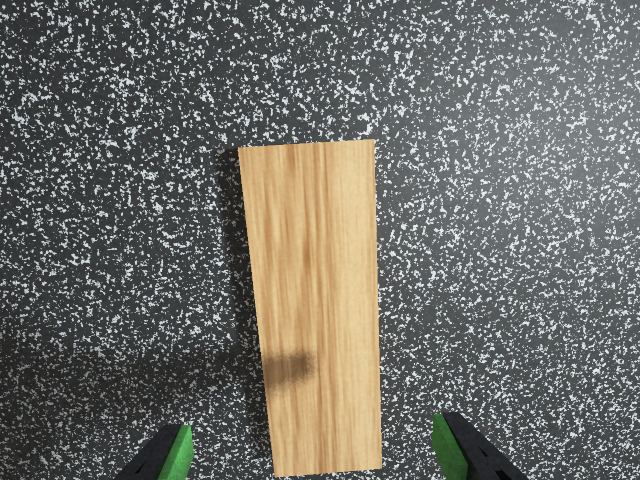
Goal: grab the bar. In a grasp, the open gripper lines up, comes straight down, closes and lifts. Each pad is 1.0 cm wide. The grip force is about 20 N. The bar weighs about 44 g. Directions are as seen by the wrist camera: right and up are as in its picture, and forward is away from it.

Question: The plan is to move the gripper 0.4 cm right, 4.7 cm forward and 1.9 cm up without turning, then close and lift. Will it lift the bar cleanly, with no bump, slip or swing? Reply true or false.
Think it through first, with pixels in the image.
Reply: Open fingertips: [245, 323] and [405, 317]
Their height above the table: 0.6 cm
Way in: clear.
The fingers overlap it by 0.6 cm from their tips.
Width at the pads: 4.4 cm
Once gripped, the pads press on it head-on.
Weight: about 44 g
Center of mass: [318, 320], 0.1 cm horizontally from the middle of where it's gripped
The pads can hold that.
Answer: true

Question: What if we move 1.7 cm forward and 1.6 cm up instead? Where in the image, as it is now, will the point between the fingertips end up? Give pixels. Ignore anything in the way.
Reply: [314, 353]
